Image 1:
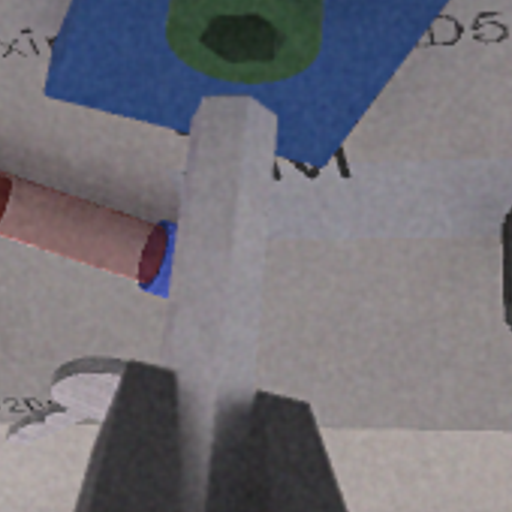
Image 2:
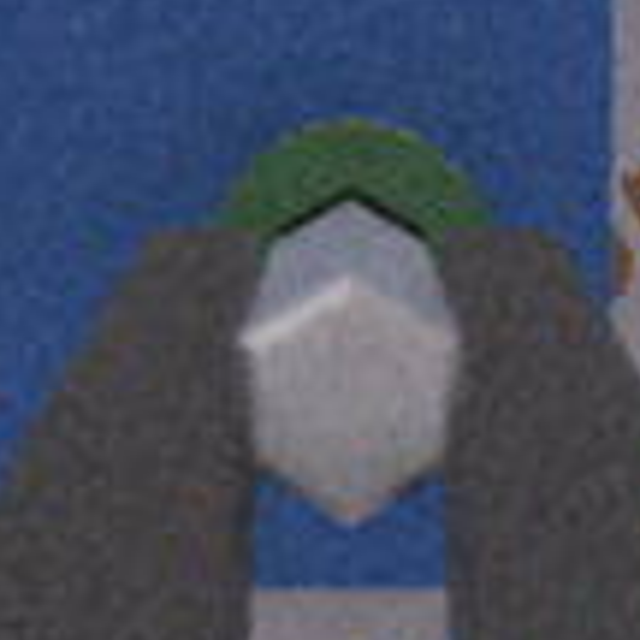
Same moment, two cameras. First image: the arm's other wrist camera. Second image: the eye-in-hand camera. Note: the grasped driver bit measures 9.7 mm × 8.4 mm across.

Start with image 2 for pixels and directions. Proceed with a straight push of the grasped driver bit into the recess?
Yes. It's lined up and straight, so slide it straight in.

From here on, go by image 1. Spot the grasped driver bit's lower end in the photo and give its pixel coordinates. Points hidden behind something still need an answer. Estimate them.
[234, 113]

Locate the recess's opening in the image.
[242, 38]

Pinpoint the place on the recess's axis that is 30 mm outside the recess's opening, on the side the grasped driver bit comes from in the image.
[217, 276]

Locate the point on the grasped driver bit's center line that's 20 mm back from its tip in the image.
[216, 278]

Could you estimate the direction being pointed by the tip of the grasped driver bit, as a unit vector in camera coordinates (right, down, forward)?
[0.13, -0.77, 0.62]

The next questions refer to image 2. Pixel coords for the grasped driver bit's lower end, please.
[349, 285]

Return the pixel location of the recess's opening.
[350, 272]

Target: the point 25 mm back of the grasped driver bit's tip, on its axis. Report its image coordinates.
[349, 328]

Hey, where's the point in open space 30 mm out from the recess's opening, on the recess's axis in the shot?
[347, 319]

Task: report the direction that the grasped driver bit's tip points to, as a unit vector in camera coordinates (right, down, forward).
[0.00, -0.10, 0.99]

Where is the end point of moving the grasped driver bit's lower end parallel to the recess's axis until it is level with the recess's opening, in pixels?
[350, 271]

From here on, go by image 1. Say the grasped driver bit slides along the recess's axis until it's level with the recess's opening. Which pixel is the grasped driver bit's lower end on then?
[242, 39]
